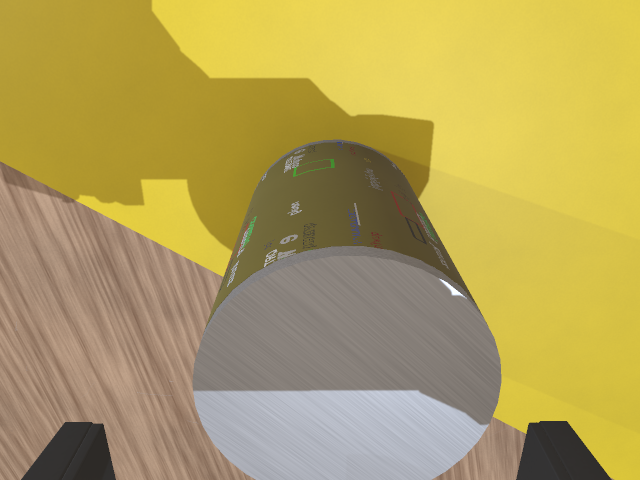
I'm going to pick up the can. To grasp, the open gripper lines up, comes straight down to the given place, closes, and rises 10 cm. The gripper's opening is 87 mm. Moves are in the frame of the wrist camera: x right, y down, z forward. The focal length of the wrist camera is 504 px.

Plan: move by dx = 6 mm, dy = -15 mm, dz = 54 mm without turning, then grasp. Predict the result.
It's held firmly, and lifts cleanly.

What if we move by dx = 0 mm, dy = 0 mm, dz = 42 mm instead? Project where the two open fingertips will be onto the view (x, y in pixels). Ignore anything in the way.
(170, 396) and (464, 395)

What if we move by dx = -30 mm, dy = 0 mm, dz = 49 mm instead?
(80, 389) and (361, 388)

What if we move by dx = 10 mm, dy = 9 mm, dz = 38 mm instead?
(202, 433) and (504, 432)

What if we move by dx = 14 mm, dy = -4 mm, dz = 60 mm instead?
(228, 367) and (489, 367)
